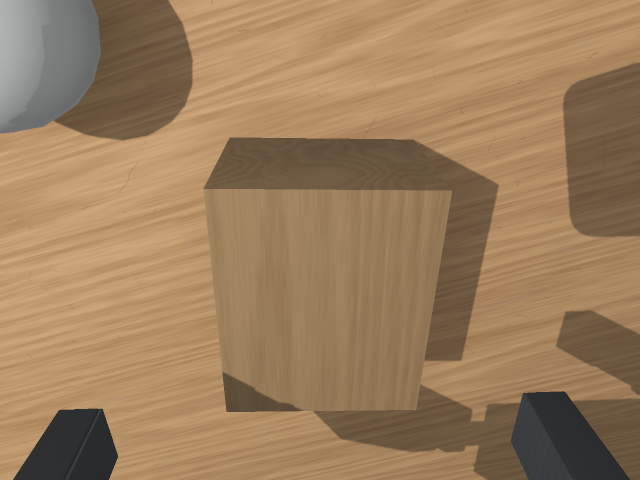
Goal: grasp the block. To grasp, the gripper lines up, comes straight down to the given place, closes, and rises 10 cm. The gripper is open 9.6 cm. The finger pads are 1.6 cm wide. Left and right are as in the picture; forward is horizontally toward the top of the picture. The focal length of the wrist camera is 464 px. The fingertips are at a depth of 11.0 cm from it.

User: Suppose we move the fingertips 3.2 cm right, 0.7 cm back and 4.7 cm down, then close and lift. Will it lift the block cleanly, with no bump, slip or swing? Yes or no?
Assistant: No

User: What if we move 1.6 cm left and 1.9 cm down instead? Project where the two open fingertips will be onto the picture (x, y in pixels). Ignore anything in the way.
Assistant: (74, 376) and (429, 363)
